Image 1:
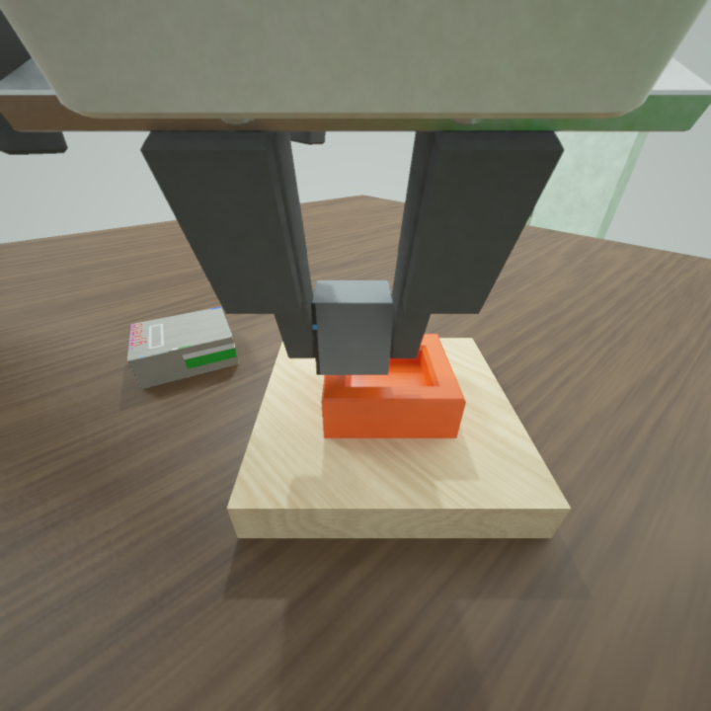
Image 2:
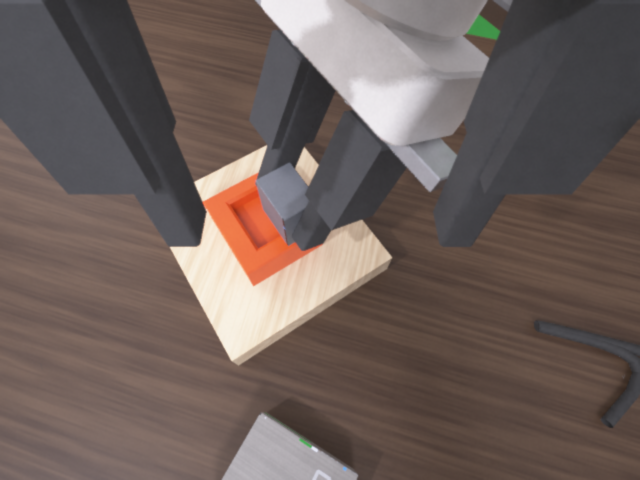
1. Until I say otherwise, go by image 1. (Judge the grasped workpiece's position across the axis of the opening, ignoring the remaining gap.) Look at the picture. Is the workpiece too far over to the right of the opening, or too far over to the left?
left
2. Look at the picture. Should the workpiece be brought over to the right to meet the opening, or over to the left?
right
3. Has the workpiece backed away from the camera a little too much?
No
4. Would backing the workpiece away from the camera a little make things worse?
No
